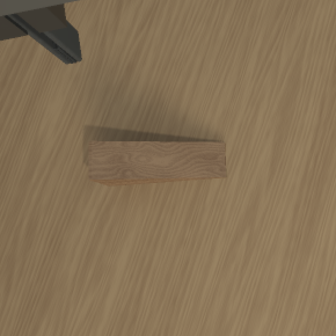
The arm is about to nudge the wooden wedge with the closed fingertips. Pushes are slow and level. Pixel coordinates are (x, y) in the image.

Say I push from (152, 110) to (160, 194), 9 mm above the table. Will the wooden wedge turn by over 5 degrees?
Yes.
